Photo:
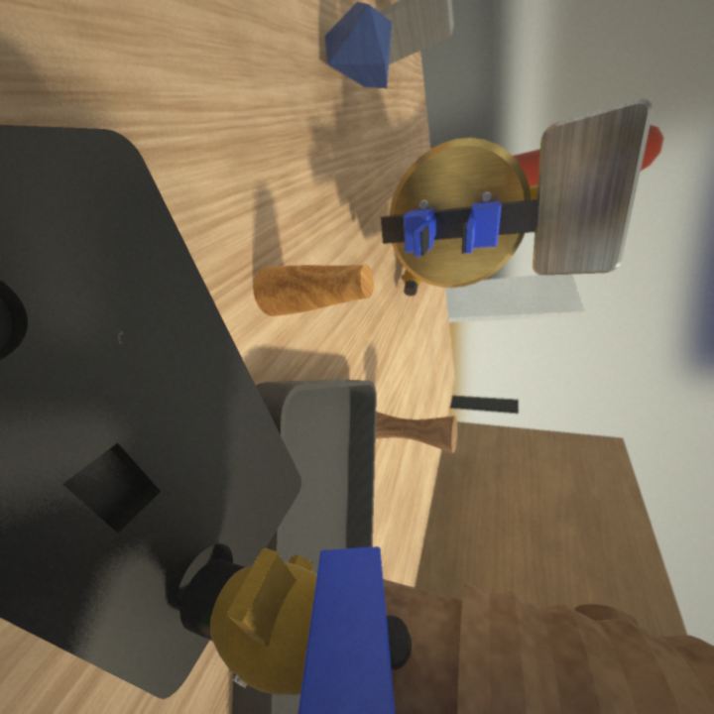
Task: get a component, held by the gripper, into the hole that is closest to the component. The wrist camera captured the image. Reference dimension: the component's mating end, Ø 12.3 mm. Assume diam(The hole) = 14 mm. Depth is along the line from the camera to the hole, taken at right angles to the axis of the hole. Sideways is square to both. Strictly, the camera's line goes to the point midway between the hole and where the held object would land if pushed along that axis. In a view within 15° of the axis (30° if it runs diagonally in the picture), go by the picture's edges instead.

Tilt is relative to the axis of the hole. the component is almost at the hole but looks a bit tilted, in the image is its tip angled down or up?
its tip is angled down.
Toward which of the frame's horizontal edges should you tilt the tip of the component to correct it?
Toward the top edge
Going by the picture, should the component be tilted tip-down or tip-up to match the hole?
tip-up
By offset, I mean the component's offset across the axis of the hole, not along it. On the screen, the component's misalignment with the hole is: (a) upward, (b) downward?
(b) downward
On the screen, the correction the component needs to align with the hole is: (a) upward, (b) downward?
(a) upward
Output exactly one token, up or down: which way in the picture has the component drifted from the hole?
down
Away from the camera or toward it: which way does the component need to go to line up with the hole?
away
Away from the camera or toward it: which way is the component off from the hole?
toward
